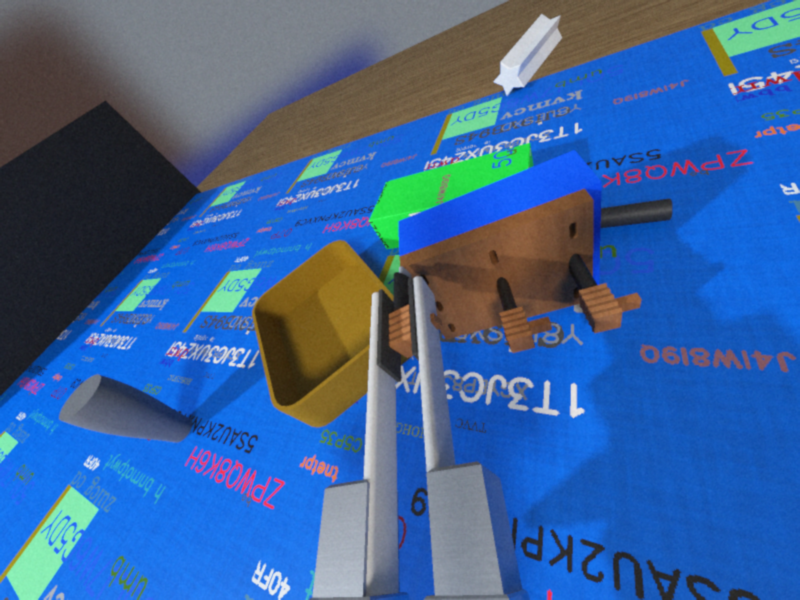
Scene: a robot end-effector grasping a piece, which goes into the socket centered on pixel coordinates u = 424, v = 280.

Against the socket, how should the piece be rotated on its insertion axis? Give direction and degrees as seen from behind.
Clockwise 13°

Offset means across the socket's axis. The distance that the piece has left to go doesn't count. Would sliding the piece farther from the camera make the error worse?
No

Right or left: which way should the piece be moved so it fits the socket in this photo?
right

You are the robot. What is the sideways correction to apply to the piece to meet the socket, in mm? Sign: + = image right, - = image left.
+8.5 mm

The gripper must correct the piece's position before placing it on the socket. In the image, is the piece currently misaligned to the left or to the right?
To the left

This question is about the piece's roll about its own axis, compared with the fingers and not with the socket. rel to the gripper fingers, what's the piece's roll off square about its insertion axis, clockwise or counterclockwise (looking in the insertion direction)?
counterclockwise

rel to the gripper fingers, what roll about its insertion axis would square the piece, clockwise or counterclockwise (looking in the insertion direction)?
clockwise

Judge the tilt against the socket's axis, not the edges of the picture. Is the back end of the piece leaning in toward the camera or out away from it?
away

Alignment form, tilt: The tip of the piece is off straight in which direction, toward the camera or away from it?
The tip is off straight by 2° toward the camera.
